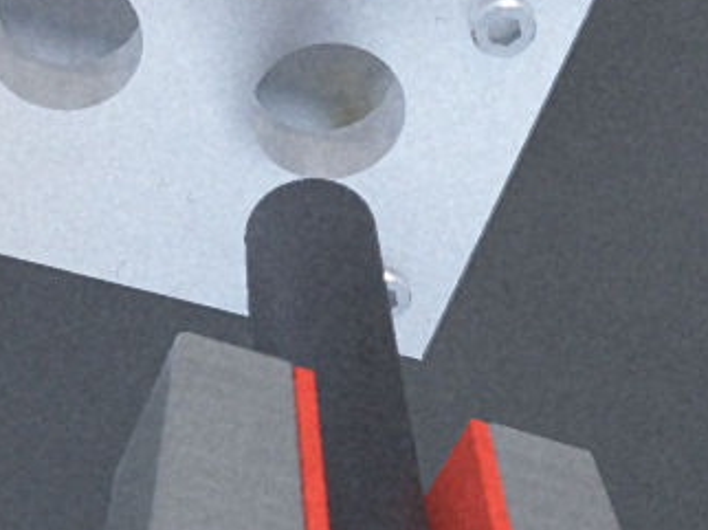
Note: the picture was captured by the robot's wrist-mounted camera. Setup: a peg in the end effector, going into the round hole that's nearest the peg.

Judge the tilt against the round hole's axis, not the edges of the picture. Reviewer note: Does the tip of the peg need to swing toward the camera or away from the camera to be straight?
The tip needs to swing 2° toward the camera.

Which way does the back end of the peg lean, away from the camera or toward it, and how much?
Toward the camera, 2 degrees.

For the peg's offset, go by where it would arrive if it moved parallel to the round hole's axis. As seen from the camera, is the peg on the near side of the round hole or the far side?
far

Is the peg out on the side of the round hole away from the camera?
Yes

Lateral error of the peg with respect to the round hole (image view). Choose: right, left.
Left

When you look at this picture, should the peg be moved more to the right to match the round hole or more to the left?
right

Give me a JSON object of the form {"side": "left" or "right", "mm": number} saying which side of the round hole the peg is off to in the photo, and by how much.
{"side": "left", "mm": 2.1}
